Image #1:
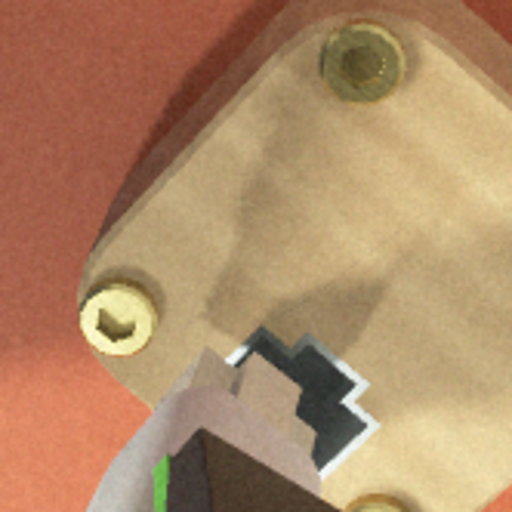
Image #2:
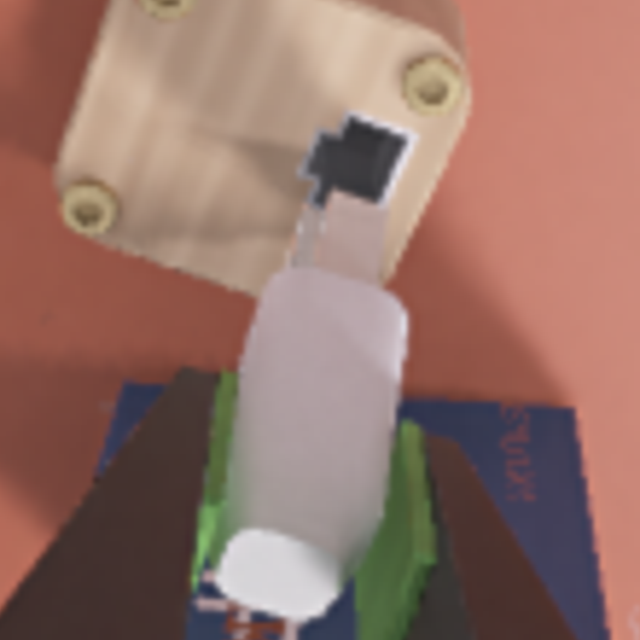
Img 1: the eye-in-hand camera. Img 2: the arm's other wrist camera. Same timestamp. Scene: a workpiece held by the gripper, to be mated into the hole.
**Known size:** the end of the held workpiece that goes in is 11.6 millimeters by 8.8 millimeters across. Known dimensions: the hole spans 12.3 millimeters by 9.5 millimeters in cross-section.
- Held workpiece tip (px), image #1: (237, 415)
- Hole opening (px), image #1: (287, 407)
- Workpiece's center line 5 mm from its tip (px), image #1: (229, 438)
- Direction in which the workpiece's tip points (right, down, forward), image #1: [0.19, -0.30, 0.94]
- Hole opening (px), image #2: (360, 169)
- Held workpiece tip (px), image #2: (345, 237)
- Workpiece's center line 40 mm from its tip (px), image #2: (289, 517)
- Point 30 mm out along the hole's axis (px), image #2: (348, 330)
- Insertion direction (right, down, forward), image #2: [0.05, -0.43, 0.90]
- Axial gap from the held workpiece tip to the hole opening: 7.5 mm
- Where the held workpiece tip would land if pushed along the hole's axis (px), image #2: (348, 202)
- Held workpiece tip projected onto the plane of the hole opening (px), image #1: (245, 376)
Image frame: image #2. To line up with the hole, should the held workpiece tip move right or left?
Right
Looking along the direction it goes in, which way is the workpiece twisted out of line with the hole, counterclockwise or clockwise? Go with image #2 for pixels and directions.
It's twisted 4° counterclockwise out of line.
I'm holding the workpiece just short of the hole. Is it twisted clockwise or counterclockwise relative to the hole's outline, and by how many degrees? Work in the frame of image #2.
Counterclockwise, 4 degrees.
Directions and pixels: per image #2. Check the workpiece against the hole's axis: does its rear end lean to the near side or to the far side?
Far side
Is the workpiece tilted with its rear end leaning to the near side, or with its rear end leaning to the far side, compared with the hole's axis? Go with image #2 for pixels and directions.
Far side
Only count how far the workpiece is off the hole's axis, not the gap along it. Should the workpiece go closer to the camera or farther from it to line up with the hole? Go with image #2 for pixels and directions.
Closer
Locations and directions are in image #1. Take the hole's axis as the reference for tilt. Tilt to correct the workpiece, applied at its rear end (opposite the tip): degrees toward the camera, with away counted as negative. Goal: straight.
-5°
